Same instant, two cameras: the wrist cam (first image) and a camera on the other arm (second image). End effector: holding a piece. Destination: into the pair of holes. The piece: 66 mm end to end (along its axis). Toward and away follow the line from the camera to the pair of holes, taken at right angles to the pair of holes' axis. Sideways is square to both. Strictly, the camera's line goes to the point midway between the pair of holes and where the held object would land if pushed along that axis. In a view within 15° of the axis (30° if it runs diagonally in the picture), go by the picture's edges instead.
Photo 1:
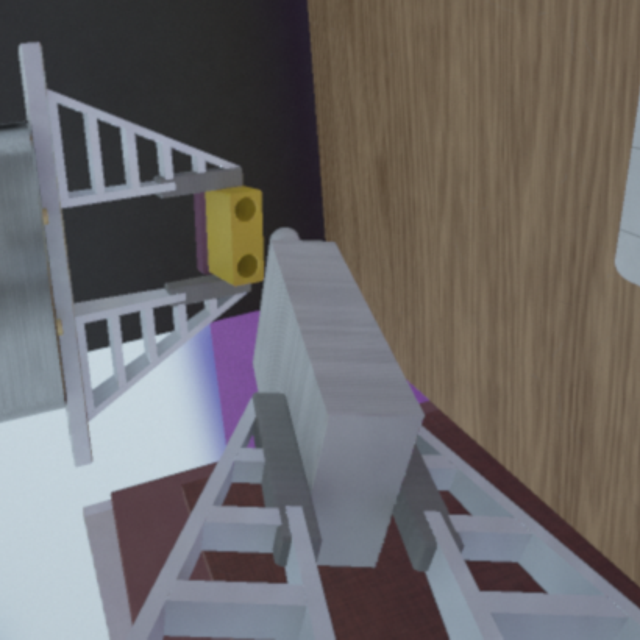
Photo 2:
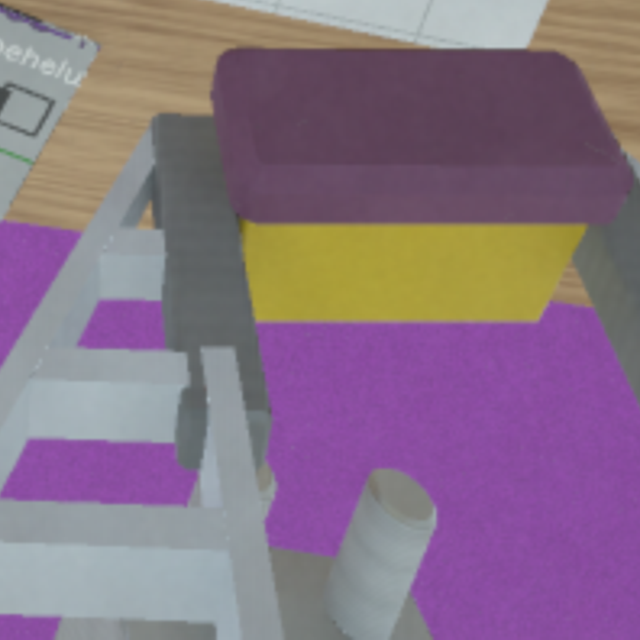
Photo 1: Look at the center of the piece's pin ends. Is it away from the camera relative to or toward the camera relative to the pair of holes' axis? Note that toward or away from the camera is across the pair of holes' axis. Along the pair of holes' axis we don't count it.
toward
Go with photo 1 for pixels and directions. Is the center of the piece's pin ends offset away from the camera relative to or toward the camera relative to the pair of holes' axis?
toward
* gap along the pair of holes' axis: 28 mm
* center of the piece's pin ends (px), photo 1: (279, 268)
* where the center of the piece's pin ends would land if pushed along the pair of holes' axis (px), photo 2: (377, 341)
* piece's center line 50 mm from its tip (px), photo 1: (328, 419)
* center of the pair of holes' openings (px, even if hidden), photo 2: (366, 261)
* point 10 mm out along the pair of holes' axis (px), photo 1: (265, 245)
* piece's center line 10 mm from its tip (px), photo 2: (293, 559)
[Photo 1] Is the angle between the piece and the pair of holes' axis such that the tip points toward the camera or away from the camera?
away
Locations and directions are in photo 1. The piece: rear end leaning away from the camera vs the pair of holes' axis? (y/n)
no
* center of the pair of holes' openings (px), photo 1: (247, 238)
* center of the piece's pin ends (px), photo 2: (324, 479)
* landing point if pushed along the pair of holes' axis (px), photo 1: (227, 245)
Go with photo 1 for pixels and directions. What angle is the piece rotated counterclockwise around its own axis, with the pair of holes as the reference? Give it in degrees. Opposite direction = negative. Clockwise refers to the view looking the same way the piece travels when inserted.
-2
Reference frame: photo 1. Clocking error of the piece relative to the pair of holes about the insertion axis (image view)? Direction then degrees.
CW 2 deg
